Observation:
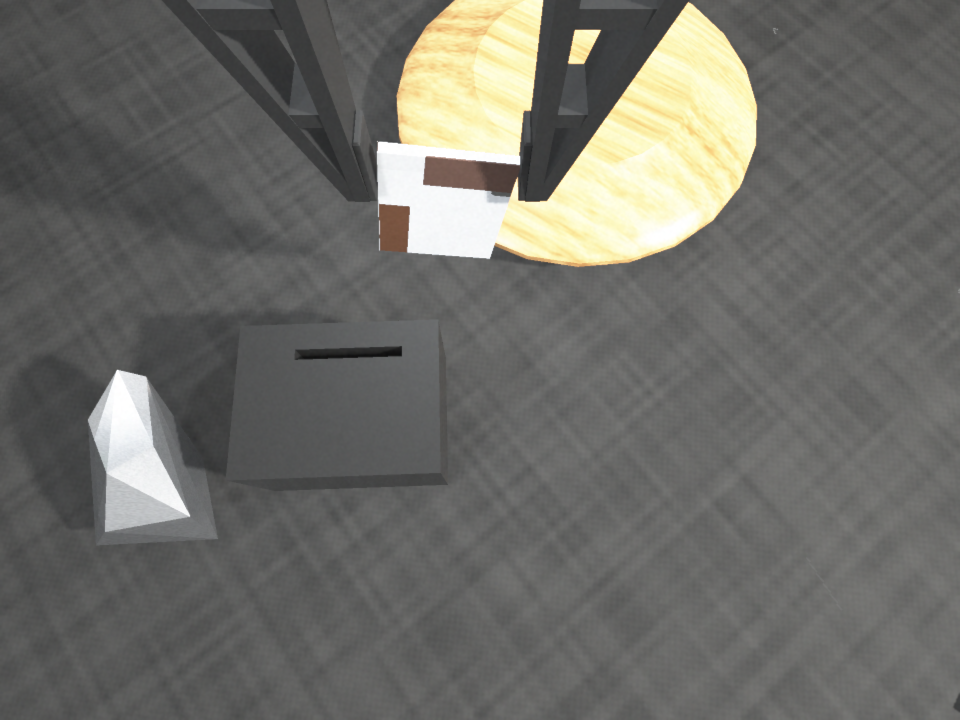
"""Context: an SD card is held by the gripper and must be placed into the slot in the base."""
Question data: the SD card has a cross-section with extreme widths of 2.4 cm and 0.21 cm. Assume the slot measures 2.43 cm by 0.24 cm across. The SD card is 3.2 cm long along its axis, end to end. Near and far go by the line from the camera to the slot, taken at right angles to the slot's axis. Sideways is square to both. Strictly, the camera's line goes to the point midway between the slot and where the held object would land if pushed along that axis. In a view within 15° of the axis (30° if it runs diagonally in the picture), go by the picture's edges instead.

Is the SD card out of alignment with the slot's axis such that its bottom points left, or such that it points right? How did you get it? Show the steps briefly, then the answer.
Bottom at (435, 250)
30 mm back along its center line: (449, 161)
If it were straight, that would be at (422, 165)
The difference has a component of 26.9 px right
At about 5.85 px/mm, that's 26.9 / 5.85 = 4.6 mm
Its rear end leans asin(4.6 / 30) = 9° that way, so its bottom points left
Answer: left
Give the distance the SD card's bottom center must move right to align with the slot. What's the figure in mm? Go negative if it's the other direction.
-26.1
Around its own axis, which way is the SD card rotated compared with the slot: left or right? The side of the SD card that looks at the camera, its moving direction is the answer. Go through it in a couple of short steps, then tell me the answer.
Across its bottom, its midline runs from (379, 246) to (489, 254)
Matched to the slot, that would run from (379, 248) to (489, 253)
So it's rolled about 2° left
Answer: left
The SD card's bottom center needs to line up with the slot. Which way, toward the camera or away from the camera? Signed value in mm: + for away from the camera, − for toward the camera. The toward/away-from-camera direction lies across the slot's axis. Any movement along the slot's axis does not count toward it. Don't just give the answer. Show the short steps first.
Bottom at (435, 250), slot at (348, 352)
Gap along the axis ≈ 10.7 mm
Pushed straight in, it lands at (438, 272)
Its miss has a component of 44.7 px away from the camera
Scale that way ≈ 3.99 px/mm
Offset = 44.7 / 3.99 = 11.2 mm
Answer: -11.2
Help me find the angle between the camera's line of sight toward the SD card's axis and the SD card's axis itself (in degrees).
30 degrees
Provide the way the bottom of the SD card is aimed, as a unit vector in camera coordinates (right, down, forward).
[-0.15, 0.33, 0.93]
